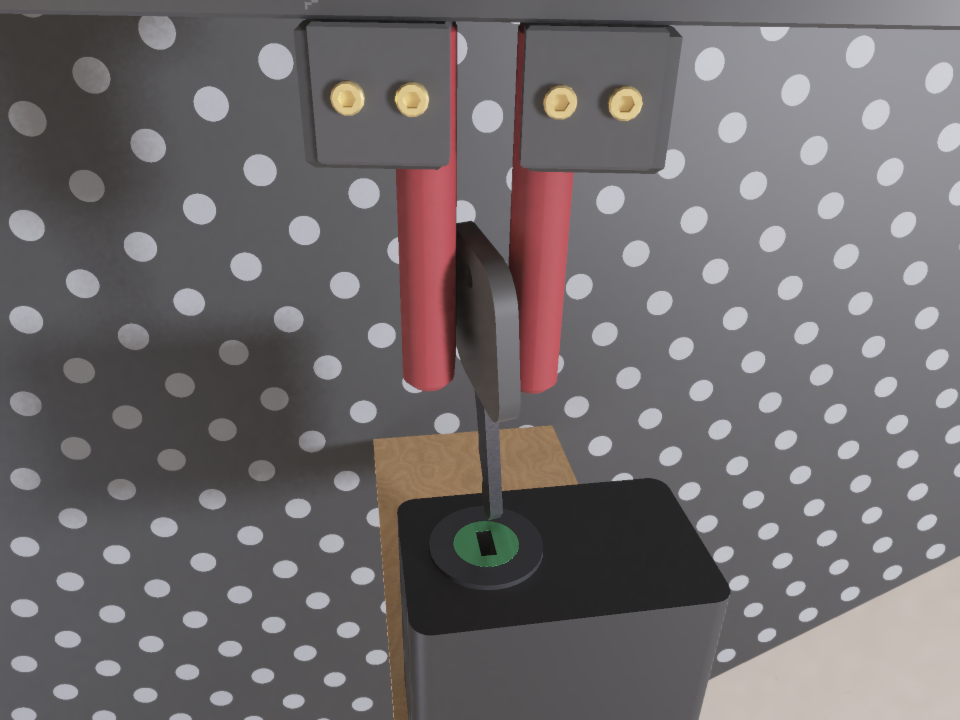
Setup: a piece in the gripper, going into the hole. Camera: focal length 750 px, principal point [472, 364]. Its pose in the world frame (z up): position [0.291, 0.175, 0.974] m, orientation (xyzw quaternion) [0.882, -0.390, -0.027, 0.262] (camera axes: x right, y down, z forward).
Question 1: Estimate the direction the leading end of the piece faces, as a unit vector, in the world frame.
[-0.67, -0.74, -0.04]
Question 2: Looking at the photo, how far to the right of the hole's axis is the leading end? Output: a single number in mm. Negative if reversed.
+1
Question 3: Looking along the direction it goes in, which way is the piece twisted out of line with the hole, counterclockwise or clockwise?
It's twisted 7° counterclockwise out of line.
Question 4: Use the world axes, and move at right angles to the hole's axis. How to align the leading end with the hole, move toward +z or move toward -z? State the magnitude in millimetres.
6 mm +z
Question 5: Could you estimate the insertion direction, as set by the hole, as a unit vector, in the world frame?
[-0.72, -0.69, 0.00]
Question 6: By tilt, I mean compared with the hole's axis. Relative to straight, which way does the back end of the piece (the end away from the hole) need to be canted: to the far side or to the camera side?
Far side
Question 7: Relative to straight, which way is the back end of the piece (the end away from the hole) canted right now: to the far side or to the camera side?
Camera side
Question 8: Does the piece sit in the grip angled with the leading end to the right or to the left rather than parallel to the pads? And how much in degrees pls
4° right
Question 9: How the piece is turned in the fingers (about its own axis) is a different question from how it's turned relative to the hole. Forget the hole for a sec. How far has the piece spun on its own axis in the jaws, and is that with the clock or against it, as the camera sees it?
17 degrees against the clock
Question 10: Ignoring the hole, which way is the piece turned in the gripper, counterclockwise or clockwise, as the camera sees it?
It's turned counterclockwise in the gripper.
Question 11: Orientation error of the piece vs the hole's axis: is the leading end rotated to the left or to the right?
right
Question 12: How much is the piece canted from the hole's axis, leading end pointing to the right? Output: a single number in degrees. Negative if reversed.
+4
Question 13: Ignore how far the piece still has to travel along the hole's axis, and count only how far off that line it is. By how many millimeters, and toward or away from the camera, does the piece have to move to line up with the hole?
6 mm toward the camera.
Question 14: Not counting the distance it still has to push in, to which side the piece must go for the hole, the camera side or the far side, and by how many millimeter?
To the camera side, 6 mm.
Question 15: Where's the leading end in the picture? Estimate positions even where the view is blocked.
[492, 515]
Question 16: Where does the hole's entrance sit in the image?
[486, 543]
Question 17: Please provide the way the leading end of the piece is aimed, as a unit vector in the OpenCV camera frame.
[0.05, 0.85, 0.53]
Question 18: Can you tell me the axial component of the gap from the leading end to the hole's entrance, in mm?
2
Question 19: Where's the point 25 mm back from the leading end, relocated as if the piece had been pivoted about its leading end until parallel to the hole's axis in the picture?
[496, 404]
